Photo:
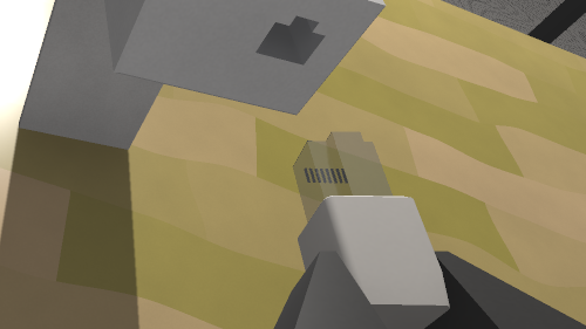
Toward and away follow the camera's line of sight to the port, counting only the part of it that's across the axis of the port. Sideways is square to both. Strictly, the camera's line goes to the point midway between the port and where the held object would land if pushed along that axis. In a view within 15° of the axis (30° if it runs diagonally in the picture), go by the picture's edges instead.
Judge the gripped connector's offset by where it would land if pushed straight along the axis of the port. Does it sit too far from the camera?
Yes.

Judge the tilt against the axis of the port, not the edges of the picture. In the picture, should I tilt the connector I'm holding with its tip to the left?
Yes

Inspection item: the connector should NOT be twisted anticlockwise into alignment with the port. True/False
True

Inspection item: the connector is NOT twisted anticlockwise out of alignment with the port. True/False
False
